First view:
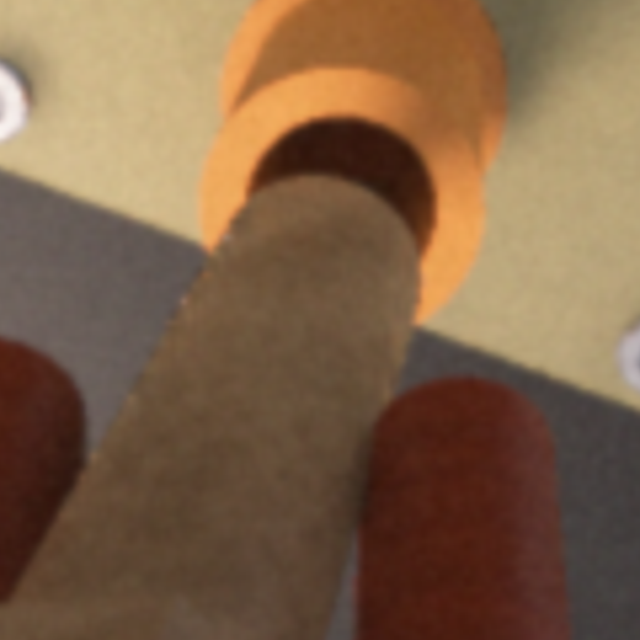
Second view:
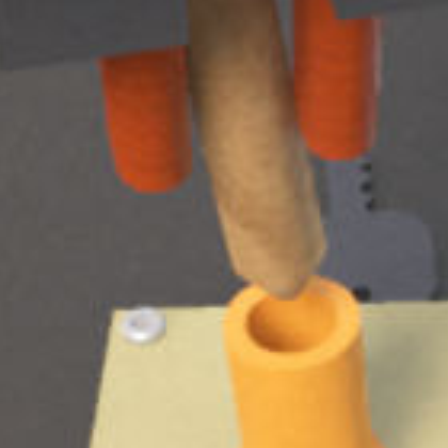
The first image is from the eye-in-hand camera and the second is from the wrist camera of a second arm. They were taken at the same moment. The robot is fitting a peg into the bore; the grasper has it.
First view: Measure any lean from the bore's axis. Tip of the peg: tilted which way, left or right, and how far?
4° to the right
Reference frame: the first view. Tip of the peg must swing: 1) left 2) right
1
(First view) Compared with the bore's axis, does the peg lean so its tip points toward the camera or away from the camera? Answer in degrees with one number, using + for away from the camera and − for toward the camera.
-3
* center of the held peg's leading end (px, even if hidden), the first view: (335, 234)
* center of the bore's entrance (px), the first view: (340, 209)
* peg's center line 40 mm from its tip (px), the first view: (203, 549)
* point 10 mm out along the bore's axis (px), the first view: (330, 258)
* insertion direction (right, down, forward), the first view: [0.10, -0.39, 0.91]
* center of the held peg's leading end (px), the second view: (287, 289)
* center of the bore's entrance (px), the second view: (291, 320)
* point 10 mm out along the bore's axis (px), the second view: (284, 265)
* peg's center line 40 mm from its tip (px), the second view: (232, 52)
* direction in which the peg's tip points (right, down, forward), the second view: [0.07, 0.65, 0.76]
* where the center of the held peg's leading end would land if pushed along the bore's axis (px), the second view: (291, 320)
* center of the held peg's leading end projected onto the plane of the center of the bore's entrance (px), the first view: (341, 208)
